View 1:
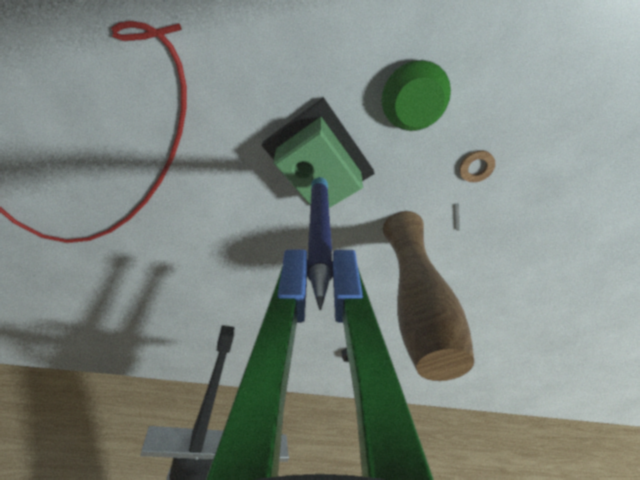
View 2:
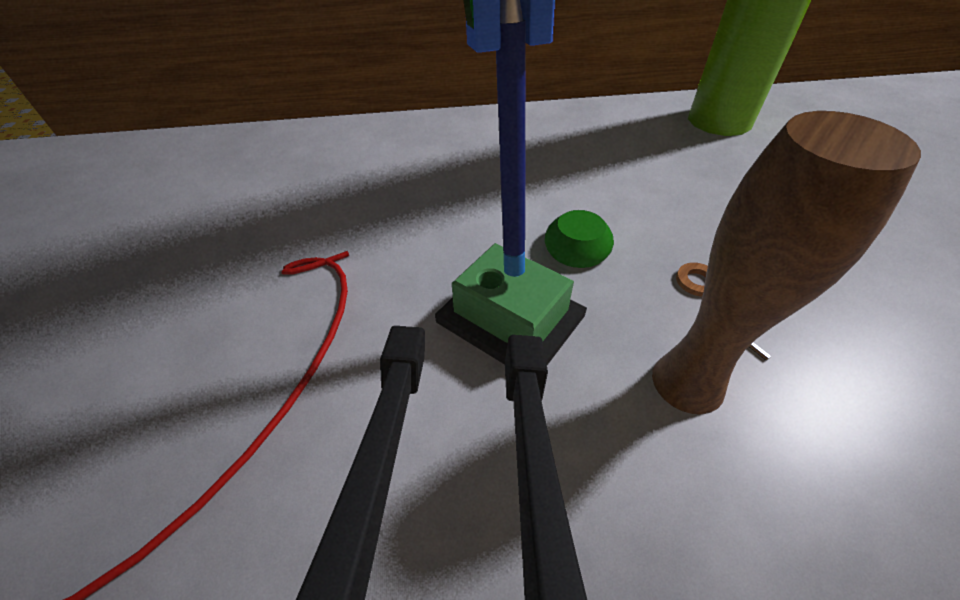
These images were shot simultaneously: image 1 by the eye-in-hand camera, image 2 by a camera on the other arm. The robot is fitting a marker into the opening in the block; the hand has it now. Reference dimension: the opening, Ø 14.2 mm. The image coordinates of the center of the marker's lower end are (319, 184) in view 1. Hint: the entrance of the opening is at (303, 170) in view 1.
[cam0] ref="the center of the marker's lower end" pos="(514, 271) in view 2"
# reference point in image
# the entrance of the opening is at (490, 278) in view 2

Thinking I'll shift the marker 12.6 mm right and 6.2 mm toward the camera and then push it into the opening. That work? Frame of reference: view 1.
No. That move goes the wrong way. Tilt the marker's back end 10° away from the camera, pivoting on its leading end. Shift the marker 12.6 mm left and 6.2 mm toward the camera. Then slide it straight in.
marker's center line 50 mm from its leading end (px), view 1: (319, 211)
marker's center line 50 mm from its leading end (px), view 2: (513, 188)
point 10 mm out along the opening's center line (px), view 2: (490, 266)
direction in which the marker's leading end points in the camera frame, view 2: [0.06, 0.78, 0.63]
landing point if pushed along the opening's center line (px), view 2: (513, 281)
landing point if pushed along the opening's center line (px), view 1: (319, 178)

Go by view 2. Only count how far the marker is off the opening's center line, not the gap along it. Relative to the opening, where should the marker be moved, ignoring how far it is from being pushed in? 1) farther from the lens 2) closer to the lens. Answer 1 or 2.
1

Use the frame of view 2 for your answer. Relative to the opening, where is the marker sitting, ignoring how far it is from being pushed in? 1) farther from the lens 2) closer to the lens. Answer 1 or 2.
2
